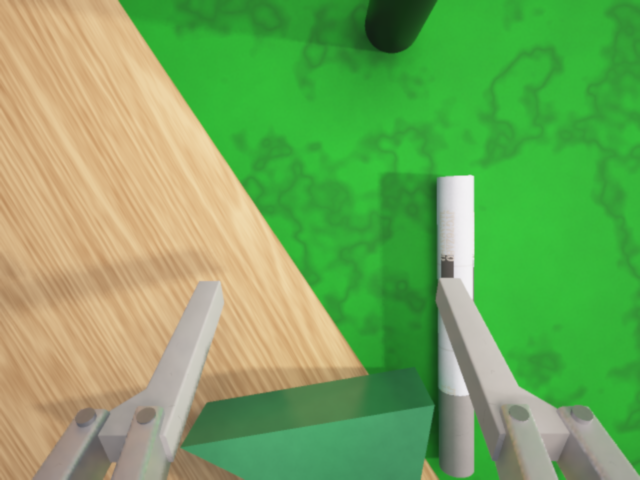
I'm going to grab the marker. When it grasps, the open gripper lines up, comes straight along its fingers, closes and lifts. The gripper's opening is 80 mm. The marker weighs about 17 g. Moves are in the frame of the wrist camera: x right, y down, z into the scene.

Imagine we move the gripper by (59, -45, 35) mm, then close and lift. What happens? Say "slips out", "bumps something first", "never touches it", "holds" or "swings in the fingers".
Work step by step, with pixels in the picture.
Open fingertips: (369, 184) and (546, 181)
Their height above the table: 8 mm
Way in: clear.
The fingers overlap it by 11 mm from their tips.
Width at the pads: 15 mm
Once gripped, the pads press on it head-on.
Weight: about 17 g
Center of mass: (455, 327)
The pads can hold that.
Answer: holds
